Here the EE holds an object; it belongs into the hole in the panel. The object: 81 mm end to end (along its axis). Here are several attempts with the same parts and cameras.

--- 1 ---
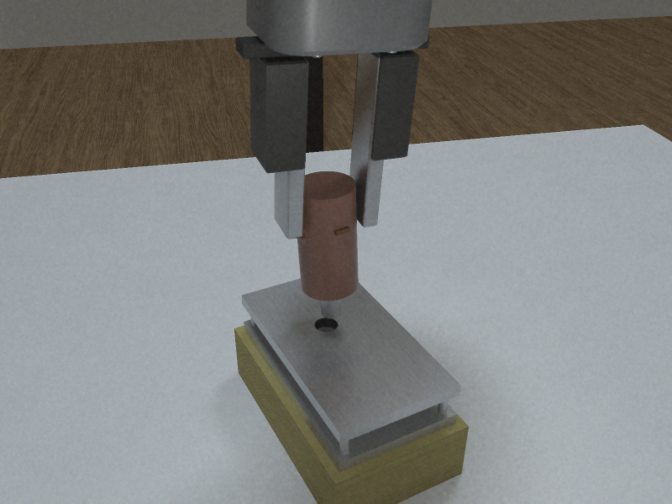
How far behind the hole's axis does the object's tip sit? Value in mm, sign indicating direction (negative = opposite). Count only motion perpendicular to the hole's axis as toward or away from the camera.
2.0

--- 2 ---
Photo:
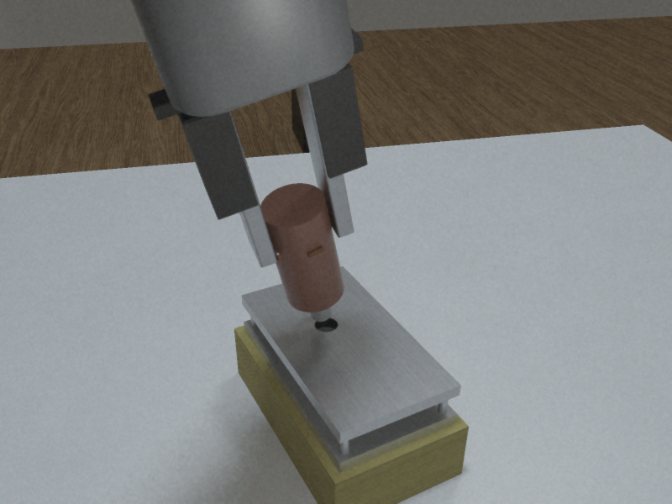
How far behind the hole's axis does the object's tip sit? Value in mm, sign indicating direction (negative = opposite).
-3.2

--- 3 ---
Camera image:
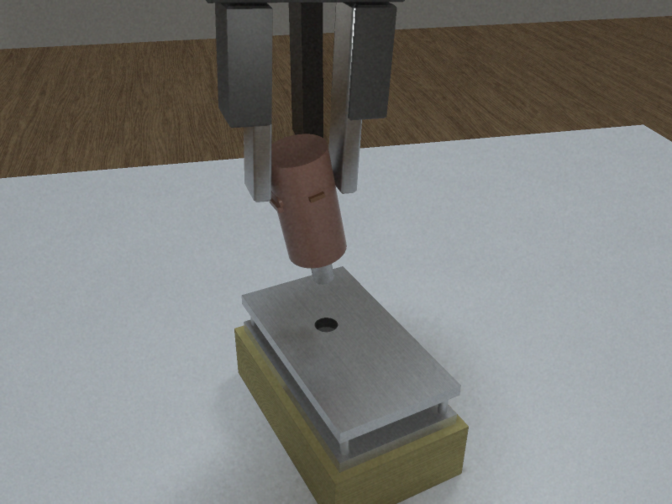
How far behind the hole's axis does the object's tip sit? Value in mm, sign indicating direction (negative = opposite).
4.4

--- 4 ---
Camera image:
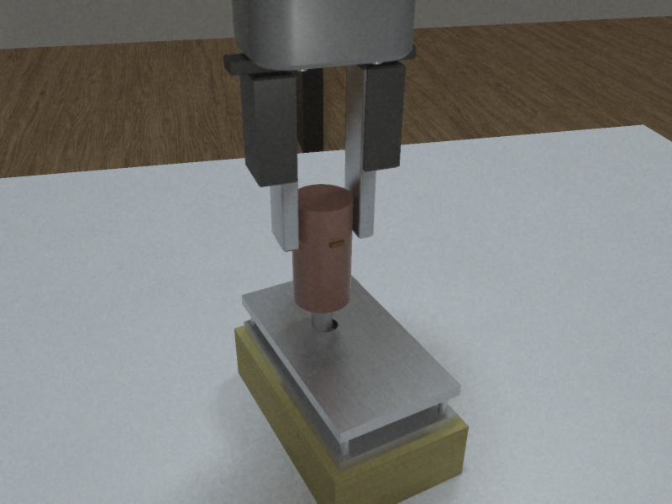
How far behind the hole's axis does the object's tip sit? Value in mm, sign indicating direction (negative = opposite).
-0.9

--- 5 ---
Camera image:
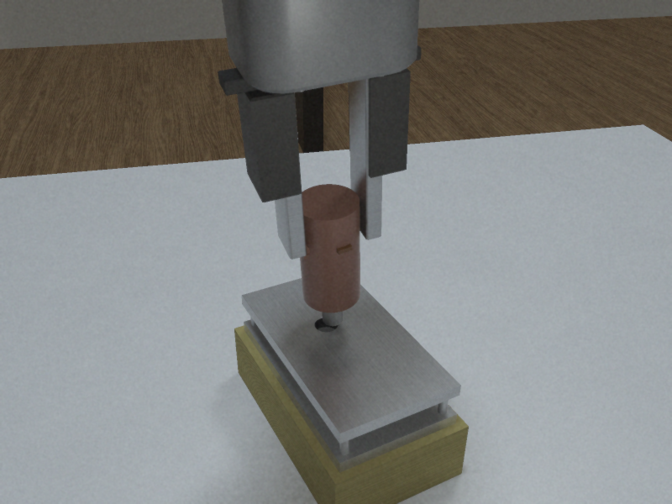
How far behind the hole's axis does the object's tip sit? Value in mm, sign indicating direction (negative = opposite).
1.1

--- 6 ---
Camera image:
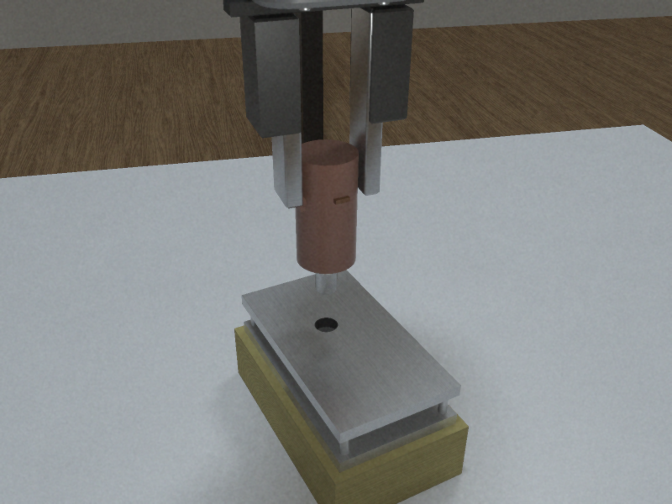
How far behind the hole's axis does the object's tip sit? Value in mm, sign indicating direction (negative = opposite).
-0.2

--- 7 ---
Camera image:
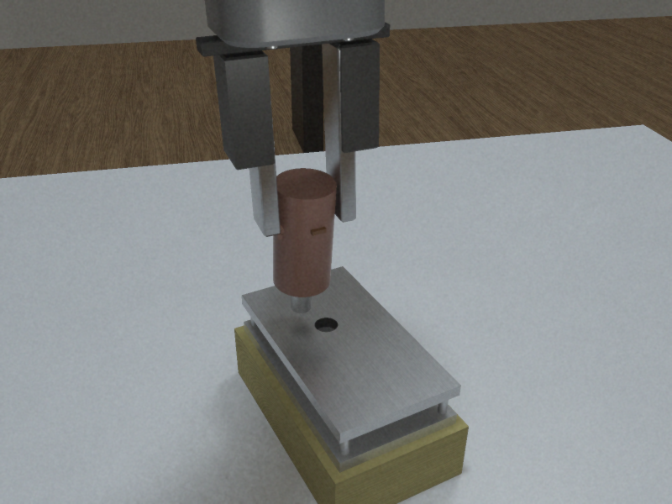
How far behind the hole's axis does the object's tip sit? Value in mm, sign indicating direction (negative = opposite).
6.1

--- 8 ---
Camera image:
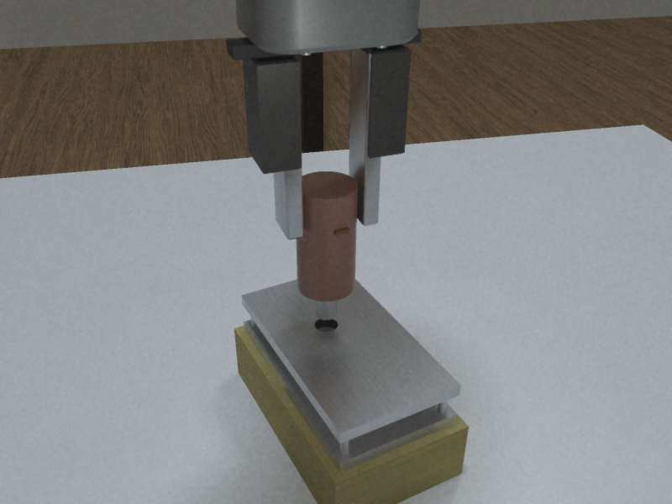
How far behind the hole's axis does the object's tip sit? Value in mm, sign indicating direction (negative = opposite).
0.0
